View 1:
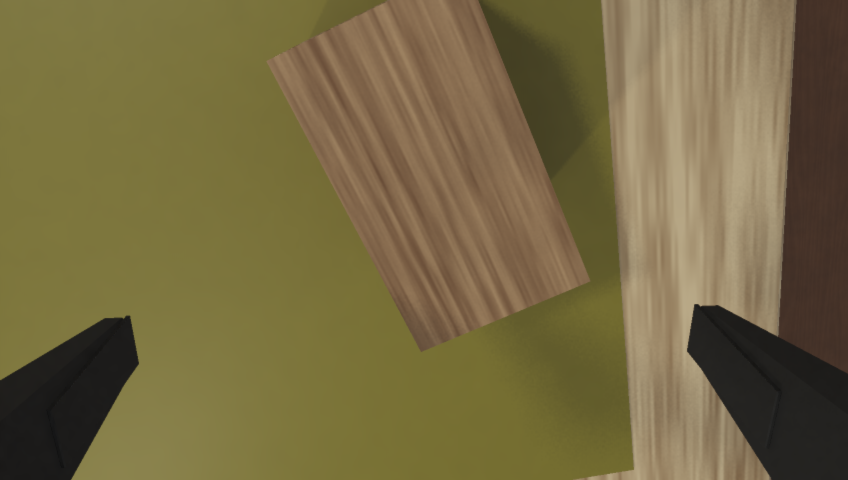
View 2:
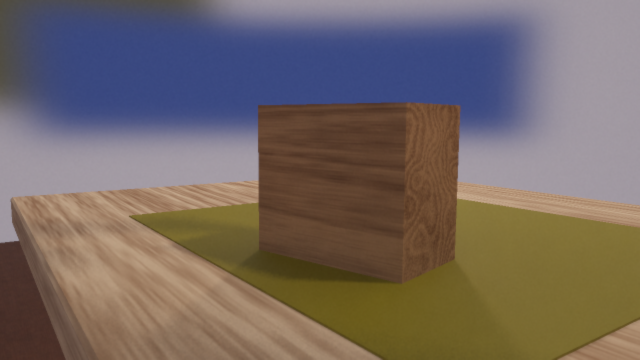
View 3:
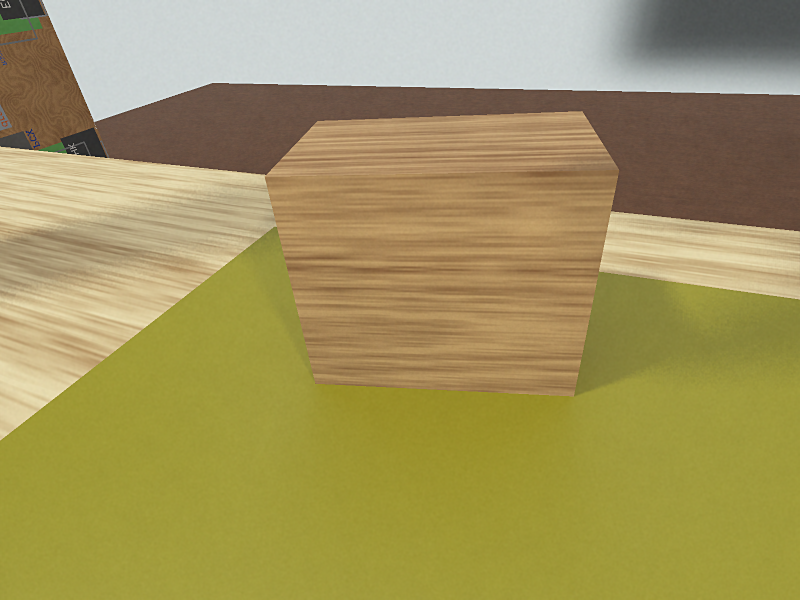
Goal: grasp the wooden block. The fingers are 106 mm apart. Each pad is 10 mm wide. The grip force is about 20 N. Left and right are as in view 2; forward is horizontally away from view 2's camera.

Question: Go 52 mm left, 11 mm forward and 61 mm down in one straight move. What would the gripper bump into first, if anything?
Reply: Nothing
